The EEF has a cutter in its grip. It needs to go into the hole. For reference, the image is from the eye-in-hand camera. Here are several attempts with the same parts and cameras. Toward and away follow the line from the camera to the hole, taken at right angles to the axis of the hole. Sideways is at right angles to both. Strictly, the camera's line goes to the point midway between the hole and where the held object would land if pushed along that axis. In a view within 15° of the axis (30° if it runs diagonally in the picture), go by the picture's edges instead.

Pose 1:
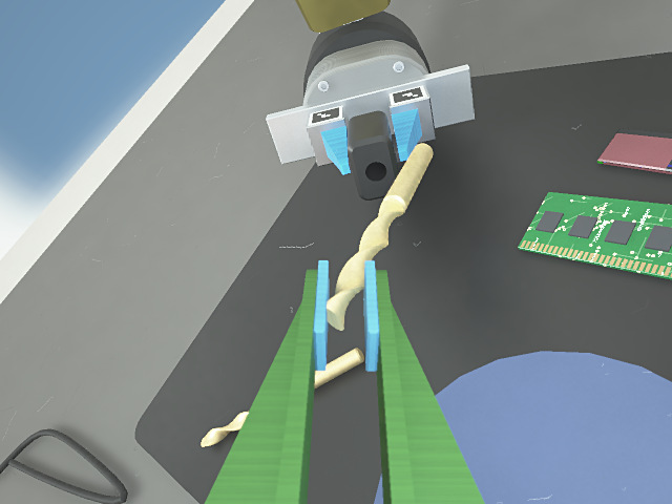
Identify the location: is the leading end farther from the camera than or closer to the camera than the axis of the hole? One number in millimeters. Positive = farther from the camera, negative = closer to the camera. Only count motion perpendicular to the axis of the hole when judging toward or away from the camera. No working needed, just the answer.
-4.9

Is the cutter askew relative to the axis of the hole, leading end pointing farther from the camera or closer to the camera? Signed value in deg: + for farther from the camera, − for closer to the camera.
5
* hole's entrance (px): (376, 171)

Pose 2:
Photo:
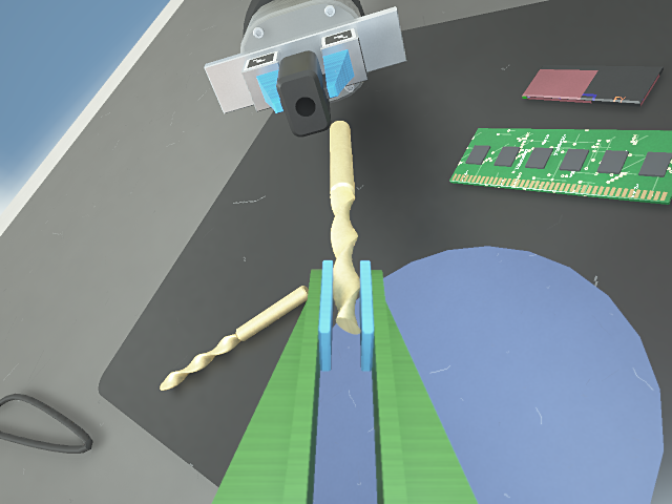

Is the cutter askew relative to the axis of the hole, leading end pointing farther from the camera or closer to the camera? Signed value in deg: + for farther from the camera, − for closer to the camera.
-3
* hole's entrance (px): (305, 106)

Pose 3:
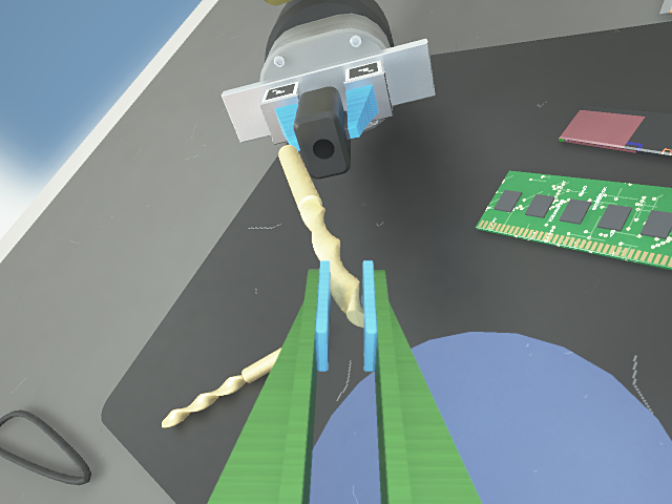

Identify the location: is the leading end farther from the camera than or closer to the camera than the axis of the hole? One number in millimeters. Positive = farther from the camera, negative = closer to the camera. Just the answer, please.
3.3

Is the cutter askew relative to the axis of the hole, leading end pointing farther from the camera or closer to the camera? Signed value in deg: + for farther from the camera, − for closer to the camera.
6
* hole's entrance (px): (323, 149)

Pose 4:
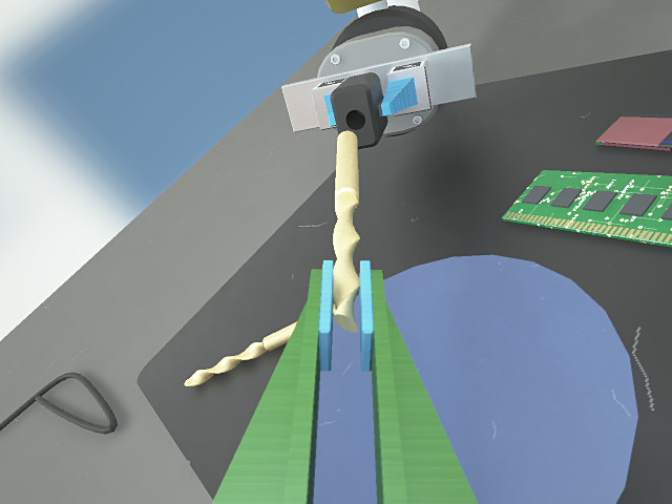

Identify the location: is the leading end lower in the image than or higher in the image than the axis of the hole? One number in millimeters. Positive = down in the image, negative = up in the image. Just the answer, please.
1.4

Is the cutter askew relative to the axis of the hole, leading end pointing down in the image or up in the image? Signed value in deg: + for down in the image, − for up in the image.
-8
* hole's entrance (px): (355, 120)

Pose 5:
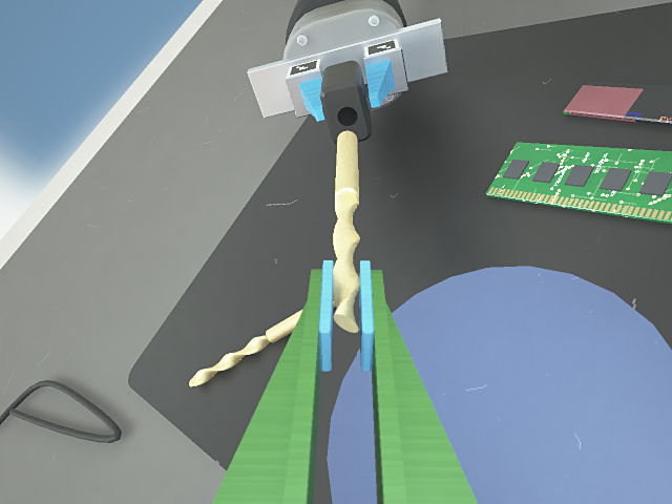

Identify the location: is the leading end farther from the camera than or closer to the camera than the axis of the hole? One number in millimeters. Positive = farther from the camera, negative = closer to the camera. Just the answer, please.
0.0

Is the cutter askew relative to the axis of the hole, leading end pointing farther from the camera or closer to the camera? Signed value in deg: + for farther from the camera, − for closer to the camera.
0
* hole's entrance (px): (347, 116)

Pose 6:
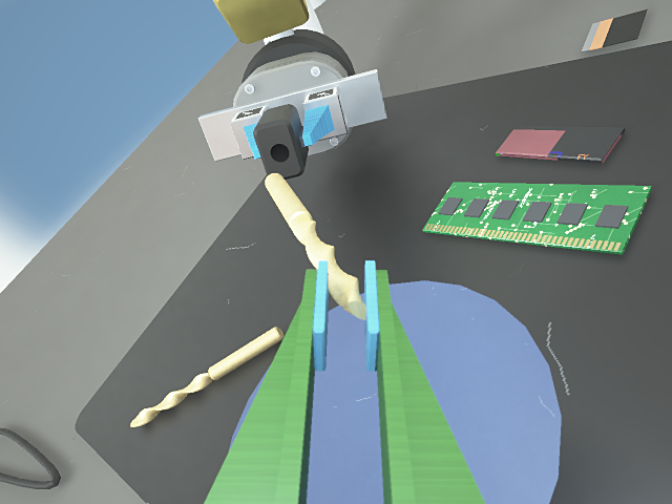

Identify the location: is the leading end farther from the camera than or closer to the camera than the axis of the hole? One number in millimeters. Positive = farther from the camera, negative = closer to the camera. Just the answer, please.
1.4

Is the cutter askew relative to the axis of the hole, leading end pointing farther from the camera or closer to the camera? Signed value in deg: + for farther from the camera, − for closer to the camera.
11
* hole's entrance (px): (279, 153)

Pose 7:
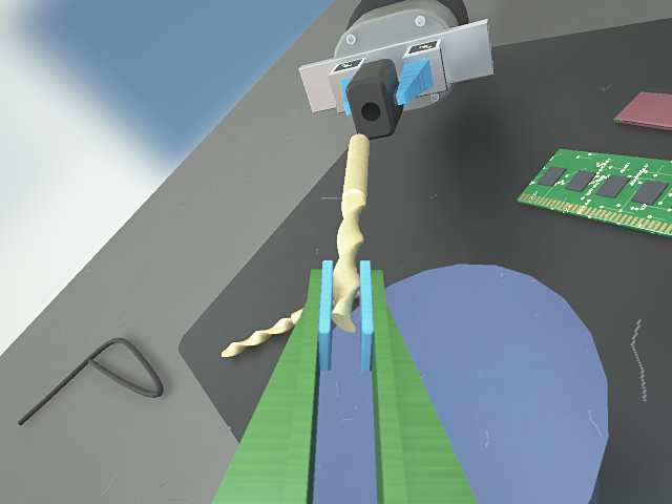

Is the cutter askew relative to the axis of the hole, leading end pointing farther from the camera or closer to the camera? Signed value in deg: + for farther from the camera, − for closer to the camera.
5
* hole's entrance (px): (370, 111)

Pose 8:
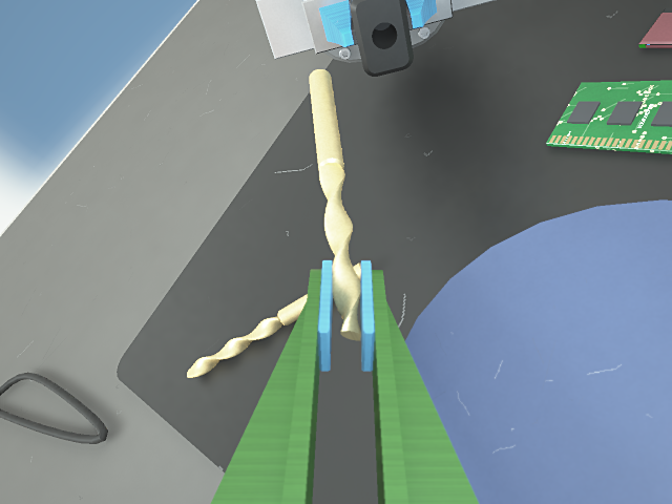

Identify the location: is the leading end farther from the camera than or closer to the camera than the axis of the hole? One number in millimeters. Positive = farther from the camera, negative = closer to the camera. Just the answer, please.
11.5

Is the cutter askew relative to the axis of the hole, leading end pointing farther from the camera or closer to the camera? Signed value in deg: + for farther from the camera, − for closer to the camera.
-17
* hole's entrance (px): (384, 35)
